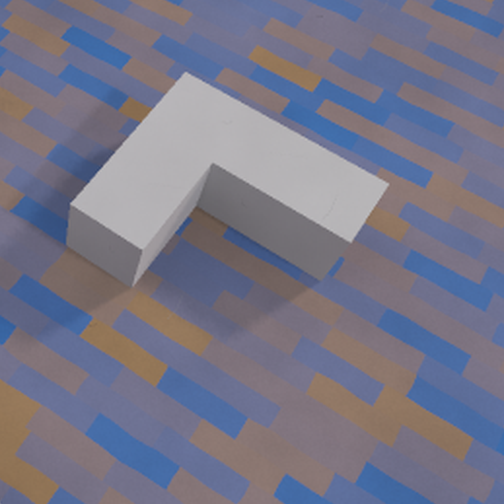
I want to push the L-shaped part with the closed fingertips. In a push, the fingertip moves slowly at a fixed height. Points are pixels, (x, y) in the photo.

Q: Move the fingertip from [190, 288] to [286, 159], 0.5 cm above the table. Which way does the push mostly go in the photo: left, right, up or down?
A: up

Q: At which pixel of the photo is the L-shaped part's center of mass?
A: [212, 185]

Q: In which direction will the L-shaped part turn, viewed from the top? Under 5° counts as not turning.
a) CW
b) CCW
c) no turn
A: b
